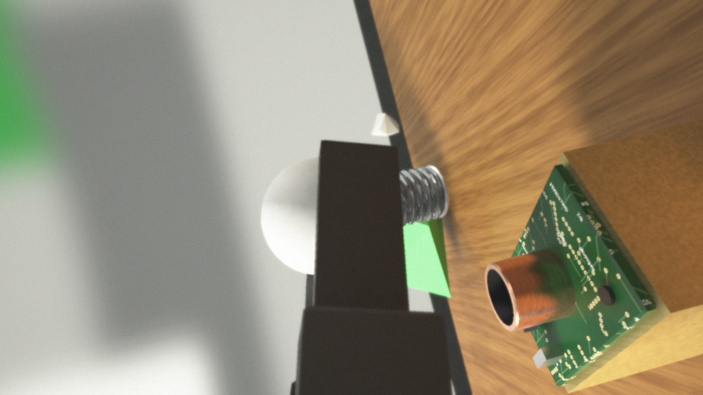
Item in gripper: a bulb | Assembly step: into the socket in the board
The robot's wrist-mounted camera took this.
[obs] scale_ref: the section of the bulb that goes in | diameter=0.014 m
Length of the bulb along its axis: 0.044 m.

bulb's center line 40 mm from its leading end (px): (282, 223)
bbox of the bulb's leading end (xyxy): [424, 165, 450, 217]
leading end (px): (436, 191)
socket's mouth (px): (499, 297)
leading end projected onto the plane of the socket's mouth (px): (470, 183)
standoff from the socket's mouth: 9.1 mm

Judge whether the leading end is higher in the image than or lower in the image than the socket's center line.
higher

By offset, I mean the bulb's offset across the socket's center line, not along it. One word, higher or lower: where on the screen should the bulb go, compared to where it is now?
lower
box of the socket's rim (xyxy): [486, 268, 513, 326]

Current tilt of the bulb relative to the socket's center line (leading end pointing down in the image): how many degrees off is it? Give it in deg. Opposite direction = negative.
0
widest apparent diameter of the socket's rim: 60 px
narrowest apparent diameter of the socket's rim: 20 px

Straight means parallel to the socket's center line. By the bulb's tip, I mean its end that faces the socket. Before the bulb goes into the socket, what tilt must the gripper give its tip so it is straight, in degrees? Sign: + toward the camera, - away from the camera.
+10°
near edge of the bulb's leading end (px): (448, 185)
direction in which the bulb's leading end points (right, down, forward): [0.94, -0.19, 0.28]
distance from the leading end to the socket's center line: 29.7 mm
